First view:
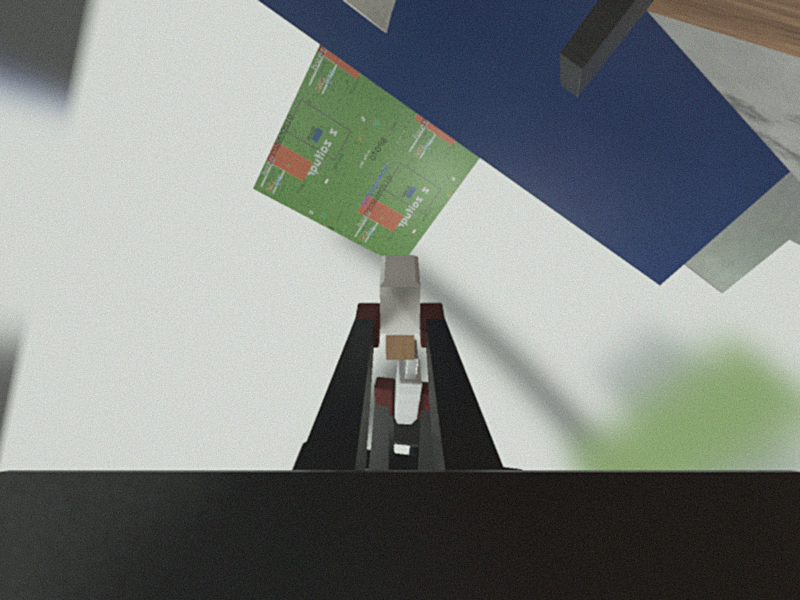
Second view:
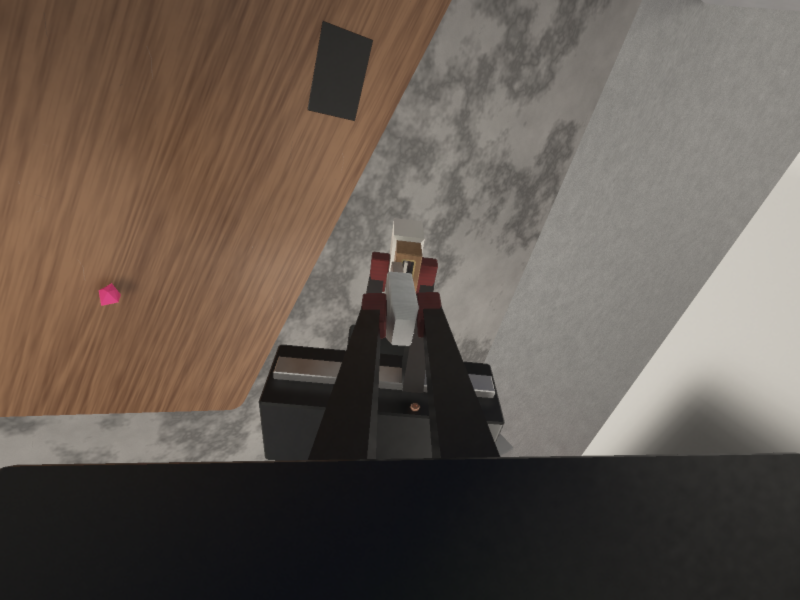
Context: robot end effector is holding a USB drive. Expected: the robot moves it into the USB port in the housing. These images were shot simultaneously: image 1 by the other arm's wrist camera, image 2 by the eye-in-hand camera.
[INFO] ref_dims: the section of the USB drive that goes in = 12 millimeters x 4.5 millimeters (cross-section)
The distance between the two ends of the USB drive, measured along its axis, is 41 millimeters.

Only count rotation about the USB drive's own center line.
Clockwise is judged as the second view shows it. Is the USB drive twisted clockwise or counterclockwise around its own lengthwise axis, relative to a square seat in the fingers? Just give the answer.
clockwise
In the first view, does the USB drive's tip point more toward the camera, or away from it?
toward
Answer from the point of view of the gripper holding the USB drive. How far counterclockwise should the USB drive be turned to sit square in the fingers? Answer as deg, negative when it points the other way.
9.3
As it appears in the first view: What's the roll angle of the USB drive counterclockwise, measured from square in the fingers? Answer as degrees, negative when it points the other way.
9.3
